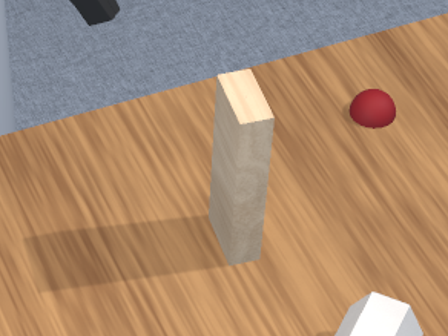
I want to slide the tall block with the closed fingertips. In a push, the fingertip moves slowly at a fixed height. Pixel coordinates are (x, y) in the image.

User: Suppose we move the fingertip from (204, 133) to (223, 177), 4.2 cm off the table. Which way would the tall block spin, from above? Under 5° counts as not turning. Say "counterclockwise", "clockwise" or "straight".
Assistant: straight
